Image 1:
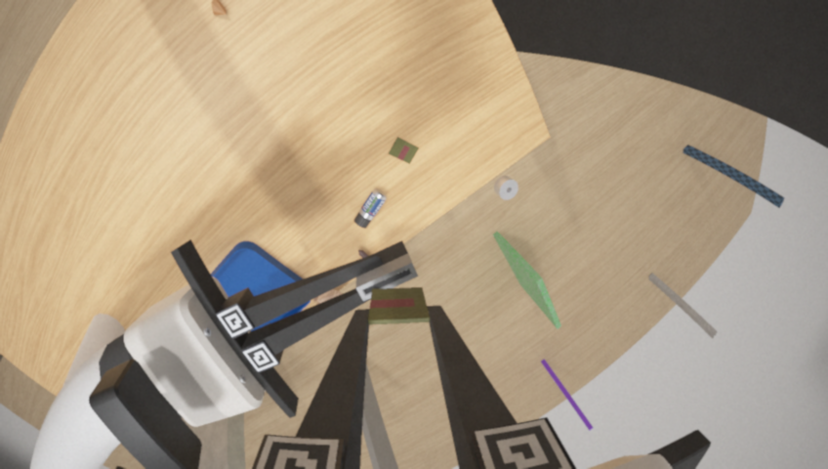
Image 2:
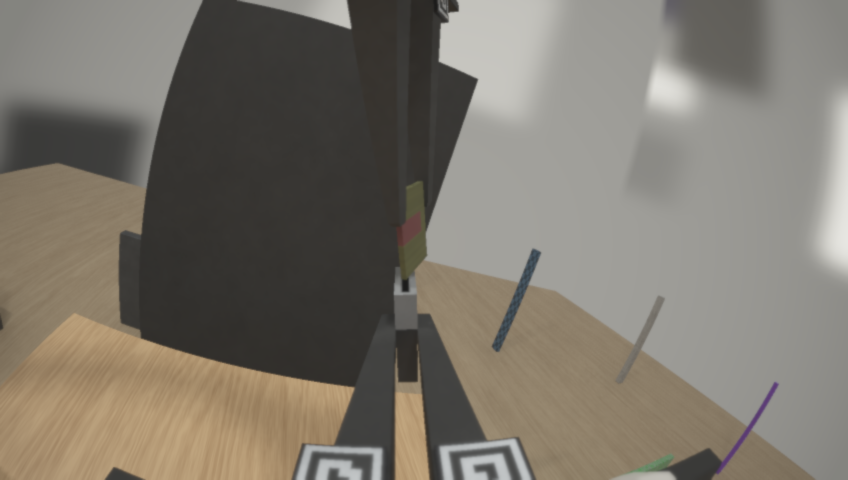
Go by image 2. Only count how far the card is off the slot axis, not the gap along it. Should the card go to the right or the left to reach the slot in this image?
The left
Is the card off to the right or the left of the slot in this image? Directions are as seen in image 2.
The right
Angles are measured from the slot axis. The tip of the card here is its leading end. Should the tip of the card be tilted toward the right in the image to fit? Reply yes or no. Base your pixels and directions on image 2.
no
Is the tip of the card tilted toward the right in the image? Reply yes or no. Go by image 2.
yes
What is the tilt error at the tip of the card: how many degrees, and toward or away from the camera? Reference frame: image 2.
4° away from the camera
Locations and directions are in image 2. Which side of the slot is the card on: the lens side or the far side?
the far side
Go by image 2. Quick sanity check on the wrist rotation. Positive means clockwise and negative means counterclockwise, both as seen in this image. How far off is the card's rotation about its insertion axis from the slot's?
22°
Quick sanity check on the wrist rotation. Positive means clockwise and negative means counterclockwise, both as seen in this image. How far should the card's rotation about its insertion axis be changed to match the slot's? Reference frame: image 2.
-22°
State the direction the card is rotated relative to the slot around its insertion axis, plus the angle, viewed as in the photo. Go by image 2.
clockwise, 22°
